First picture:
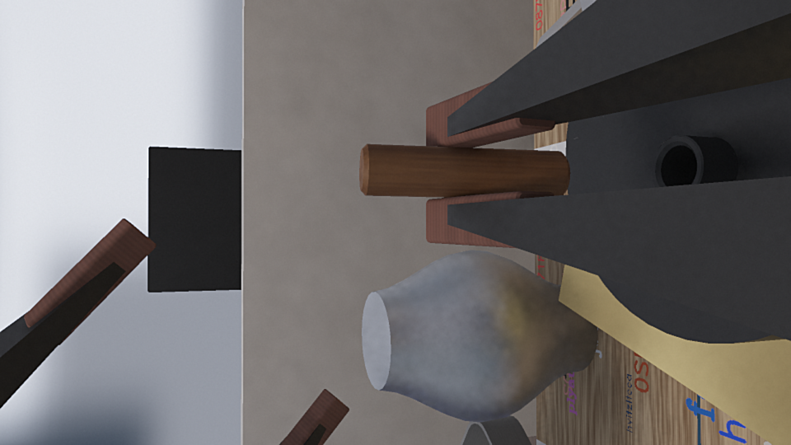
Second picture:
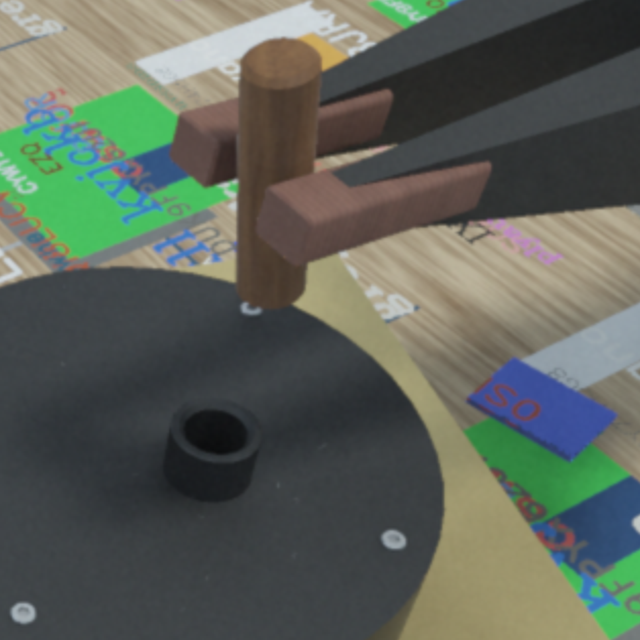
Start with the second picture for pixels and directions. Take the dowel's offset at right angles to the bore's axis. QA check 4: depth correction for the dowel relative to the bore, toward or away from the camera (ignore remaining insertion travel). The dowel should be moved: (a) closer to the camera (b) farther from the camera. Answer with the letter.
b

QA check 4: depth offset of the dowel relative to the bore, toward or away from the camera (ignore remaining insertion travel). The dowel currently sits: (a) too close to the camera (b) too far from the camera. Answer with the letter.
a

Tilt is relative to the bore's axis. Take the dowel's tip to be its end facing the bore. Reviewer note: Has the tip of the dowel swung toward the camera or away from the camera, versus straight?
The tip has swung 7° away from the camera.

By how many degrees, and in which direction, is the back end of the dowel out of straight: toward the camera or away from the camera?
7°, toward the camera

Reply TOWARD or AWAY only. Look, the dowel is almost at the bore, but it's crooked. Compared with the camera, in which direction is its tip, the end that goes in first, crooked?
AWAY

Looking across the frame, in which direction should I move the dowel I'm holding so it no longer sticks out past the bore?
To the left.

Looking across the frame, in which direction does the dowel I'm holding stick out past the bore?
To the right.

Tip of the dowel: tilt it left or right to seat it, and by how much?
Left by 8°

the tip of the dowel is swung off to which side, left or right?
right

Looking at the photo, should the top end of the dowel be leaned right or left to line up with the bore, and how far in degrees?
Right, 8°
